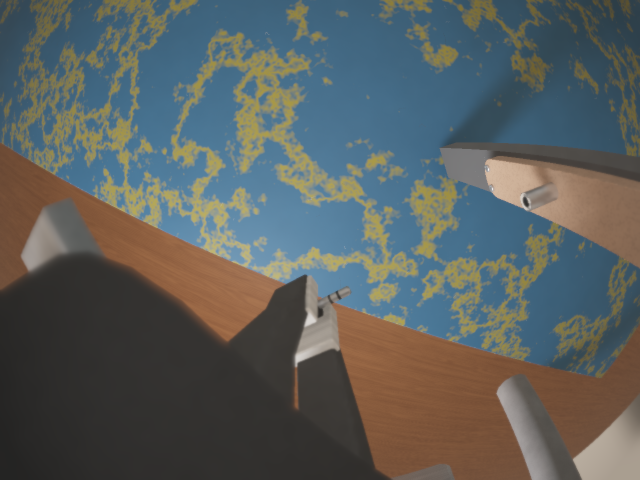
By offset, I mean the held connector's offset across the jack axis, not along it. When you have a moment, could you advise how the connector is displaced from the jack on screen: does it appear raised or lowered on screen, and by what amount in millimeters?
Lowered, 8.1 mm
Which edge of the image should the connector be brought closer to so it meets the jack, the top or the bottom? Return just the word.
top
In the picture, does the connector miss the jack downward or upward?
It misses downward in the picture.
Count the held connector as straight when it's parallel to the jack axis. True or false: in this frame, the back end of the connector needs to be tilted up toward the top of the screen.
True
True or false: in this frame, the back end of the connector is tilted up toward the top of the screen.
False
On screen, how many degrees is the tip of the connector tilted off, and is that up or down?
9.7°, up
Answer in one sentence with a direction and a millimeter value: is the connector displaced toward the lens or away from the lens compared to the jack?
It is displaced 6.9 mm away from the lens.
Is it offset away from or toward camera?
Away
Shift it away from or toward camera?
Toward
